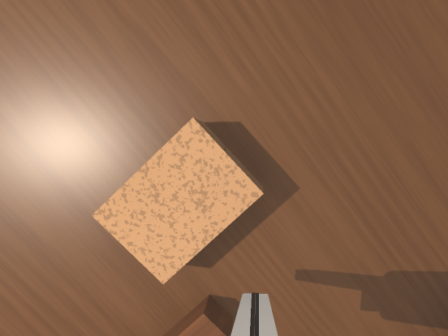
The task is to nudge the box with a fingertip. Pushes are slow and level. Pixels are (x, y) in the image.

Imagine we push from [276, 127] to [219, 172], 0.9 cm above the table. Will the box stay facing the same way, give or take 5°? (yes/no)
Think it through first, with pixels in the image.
In the image, it goes mostly left.
The center of mass is at [184, 199].
The push's line passes through the center of mass.
Pushing left, through the center of mass, slides it with almost no turn.
Answer: yes
